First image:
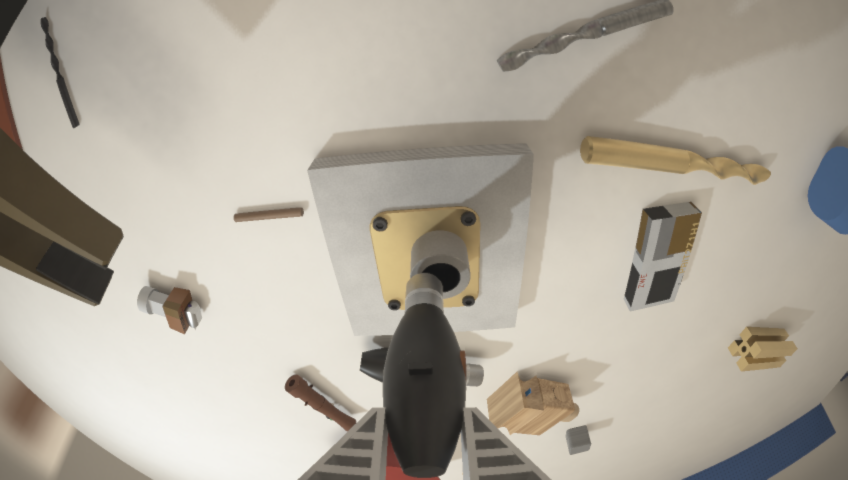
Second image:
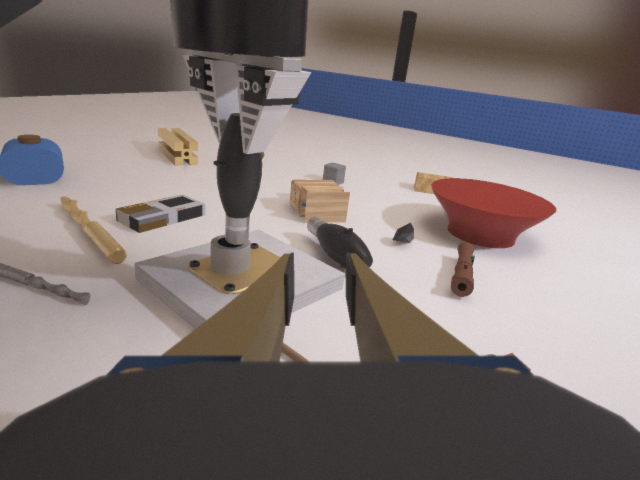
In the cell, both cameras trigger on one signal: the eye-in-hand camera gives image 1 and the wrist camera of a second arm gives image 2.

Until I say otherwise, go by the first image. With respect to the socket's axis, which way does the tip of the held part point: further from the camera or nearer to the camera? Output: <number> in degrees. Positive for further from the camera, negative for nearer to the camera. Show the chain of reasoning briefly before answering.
Tip at (424, 284)
50 mm back along its center line: (424, 387)
If it were straight, that would be at (424, 387)
The difference has a component of 0.0 px further from the camera
At about 1.54 px/mm, that's 0.0 / 1.54 = 0.0 mm
Its back end leans asin(0.0 / 50) = 0° that way
=> 0
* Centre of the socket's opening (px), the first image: (440, 278)
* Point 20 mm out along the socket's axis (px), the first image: (442, 312)
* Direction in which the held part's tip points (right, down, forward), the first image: [0.00, -0.59, 0.81]
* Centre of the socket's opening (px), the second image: (230, 241)
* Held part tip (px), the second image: (236, 240)
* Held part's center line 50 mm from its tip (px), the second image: (239, 165)
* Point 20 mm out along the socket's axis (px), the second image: (231, 213)
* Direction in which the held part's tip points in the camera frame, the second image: [-0.11, 0.91, 0.40]
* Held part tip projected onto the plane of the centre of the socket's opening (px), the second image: (236, 245)
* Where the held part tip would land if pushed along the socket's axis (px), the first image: (424, 278)
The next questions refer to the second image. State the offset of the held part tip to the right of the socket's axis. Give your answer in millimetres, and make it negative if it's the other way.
3.9
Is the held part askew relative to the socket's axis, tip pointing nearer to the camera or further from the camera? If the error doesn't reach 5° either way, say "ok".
ok
